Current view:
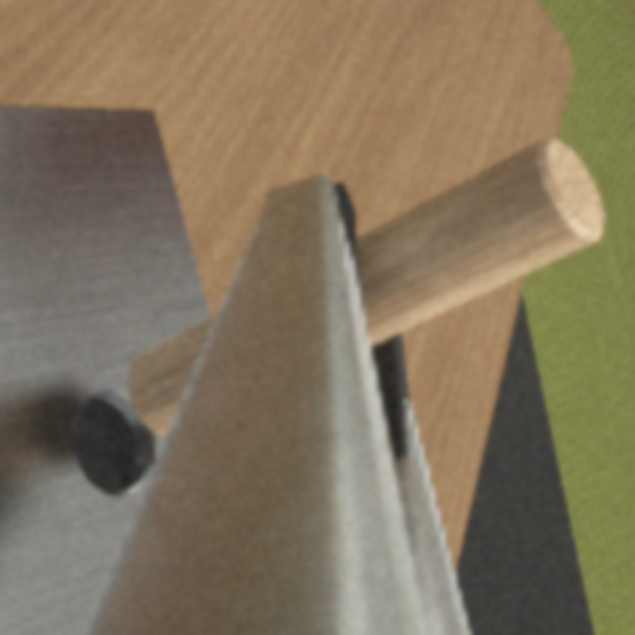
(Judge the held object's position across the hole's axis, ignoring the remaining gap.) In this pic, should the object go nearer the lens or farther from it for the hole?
Nearer
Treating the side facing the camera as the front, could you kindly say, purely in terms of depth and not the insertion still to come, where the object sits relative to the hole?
Behind it
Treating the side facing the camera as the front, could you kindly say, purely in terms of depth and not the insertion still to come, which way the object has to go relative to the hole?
Toward the front
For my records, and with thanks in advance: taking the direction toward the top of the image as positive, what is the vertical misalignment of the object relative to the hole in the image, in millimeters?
+4.4 mm
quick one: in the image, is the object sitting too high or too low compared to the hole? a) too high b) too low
a
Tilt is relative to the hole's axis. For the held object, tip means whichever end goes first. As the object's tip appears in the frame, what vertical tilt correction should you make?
Tip tilted up
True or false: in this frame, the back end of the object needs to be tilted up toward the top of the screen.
False
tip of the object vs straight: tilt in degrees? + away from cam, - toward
-1.9°
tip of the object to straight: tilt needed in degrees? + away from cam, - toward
+1.9°
